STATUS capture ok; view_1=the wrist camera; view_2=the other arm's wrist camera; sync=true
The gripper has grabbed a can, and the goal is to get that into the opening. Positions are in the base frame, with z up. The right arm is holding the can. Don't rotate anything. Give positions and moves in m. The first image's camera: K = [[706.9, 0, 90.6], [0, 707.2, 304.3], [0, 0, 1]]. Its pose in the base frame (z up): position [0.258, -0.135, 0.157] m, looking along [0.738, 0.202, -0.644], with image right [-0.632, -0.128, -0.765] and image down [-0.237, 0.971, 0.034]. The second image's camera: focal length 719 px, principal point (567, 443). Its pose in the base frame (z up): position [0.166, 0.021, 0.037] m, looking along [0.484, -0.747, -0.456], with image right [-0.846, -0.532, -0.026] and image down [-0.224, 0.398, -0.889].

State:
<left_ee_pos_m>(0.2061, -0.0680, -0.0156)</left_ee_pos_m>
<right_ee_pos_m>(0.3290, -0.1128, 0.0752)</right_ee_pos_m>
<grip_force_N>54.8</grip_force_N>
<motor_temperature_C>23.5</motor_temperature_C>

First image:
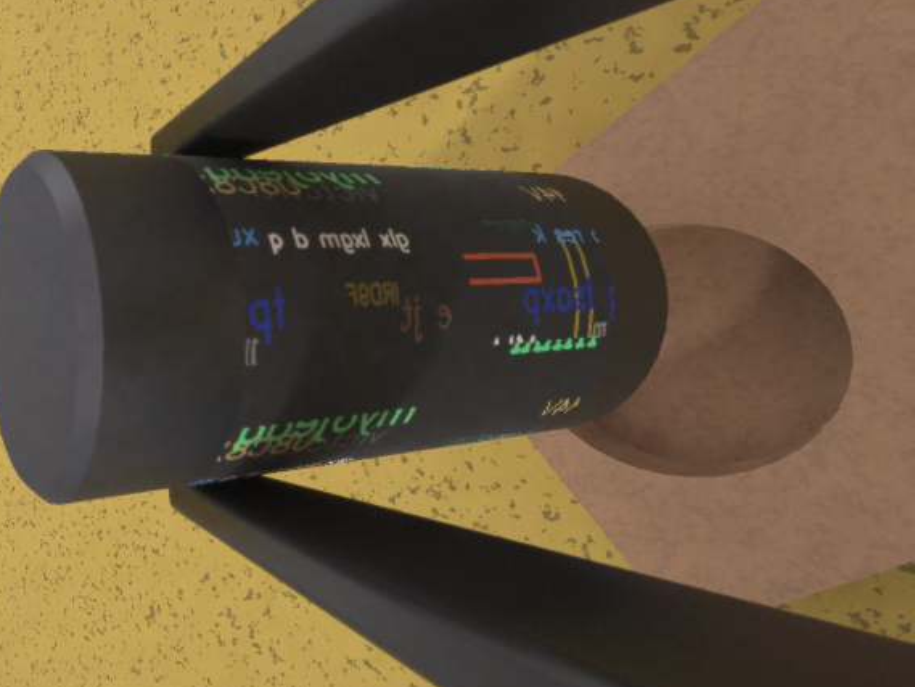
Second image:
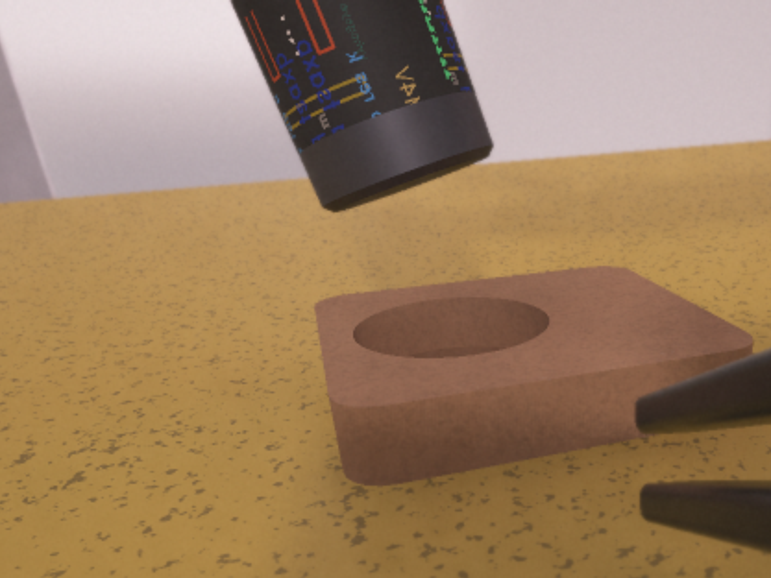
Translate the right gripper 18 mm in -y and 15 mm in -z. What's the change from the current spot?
(0.0000, -0.0180, -0.0150)
